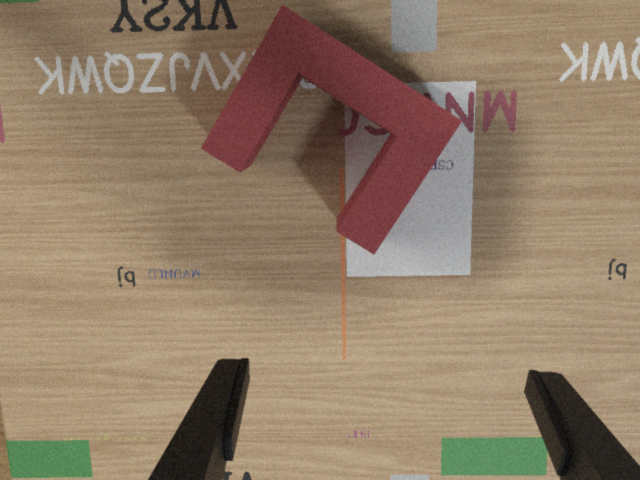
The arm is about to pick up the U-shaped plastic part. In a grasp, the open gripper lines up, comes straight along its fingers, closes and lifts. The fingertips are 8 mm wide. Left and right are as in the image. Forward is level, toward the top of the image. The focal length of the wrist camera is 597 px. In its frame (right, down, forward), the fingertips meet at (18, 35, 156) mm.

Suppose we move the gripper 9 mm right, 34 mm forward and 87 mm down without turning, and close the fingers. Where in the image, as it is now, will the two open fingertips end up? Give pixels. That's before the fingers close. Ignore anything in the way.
(302, 195) and (486, 201)

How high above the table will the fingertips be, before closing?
12 mm

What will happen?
It's held firmly, and lifts cleanly.
